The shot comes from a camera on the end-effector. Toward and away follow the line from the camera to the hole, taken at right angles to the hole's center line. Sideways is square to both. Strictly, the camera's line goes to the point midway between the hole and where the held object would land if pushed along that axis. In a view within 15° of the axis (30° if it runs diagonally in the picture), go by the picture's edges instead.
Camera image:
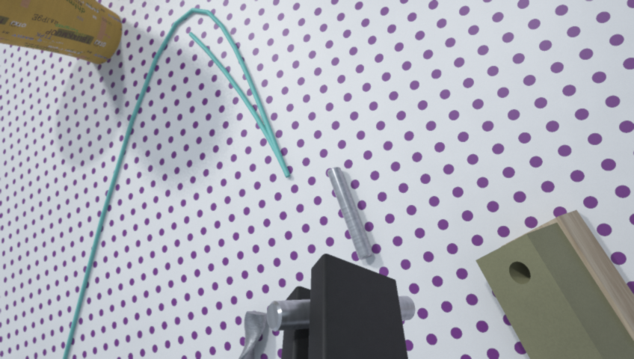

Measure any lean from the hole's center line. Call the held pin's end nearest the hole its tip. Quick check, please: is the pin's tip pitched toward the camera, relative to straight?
No
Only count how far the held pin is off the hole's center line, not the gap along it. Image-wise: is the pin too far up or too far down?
Too far up
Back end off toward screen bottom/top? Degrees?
Toward screen top, 13°
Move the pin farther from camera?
No
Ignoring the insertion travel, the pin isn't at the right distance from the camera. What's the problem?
It's too far from the camera.
